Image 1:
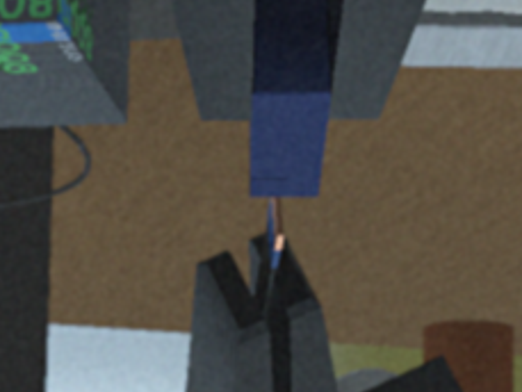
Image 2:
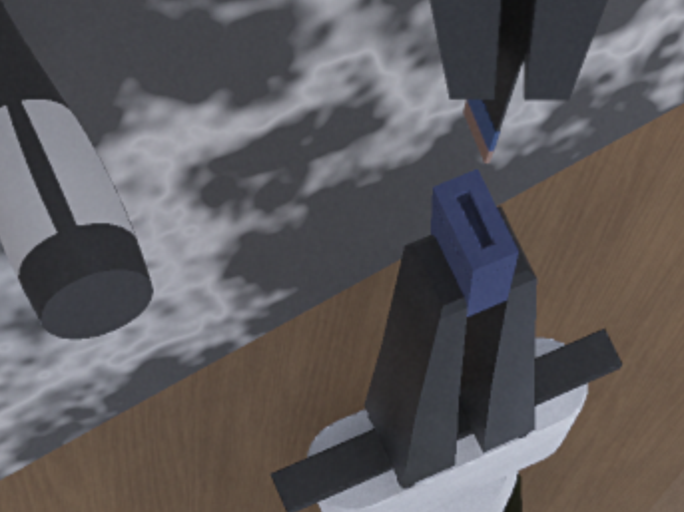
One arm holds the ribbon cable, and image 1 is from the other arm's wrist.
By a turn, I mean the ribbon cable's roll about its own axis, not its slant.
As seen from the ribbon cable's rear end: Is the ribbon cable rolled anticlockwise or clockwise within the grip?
Anticlockwise
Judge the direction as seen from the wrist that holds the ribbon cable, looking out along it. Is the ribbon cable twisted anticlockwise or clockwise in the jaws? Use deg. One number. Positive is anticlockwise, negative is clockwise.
22
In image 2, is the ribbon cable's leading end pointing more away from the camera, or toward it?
Away
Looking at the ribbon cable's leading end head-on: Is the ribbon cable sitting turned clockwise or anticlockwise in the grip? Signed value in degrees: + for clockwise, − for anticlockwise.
22
